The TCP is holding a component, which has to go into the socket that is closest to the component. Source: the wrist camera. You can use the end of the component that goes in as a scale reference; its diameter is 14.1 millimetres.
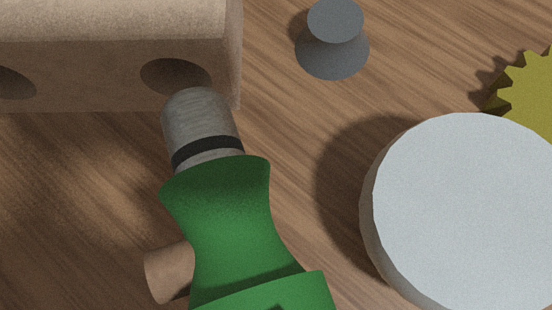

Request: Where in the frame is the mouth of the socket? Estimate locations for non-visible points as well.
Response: [176, 79]

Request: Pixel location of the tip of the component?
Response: [192, 104]

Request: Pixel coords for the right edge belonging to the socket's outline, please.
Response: [212, 84]

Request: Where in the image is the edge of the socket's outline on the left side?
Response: [139, 74]

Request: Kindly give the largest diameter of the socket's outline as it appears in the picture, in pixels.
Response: 73 px

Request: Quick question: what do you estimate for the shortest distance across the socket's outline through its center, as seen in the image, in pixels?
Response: 39 px

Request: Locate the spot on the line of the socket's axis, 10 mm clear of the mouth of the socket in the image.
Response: [172, 118]

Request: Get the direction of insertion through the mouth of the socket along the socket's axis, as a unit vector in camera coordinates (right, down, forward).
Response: [0.01, -0.93, 0.36]

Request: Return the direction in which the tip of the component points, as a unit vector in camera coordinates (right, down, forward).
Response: [-0.31, -0.88, 0.35]

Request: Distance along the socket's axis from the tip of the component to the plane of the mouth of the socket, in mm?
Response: 10.2 mm

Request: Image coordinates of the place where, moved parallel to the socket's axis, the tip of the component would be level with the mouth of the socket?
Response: [196, 63]

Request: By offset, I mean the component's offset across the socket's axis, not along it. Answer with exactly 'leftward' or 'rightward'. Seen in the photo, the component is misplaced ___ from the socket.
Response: rightward

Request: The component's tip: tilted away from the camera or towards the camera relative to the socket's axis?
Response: Away

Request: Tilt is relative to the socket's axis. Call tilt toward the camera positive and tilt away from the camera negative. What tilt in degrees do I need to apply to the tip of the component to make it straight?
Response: +5.3°

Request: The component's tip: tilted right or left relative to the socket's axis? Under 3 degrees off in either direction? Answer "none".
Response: Left

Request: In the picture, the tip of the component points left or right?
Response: left

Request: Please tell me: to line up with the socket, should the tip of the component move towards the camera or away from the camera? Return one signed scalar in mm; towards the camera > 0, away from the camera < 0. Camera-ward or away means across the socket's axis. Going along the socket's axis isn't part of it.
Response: -7.5

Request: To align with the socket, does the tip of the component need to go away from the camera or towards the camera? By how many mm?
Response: Away, 7.5 mm
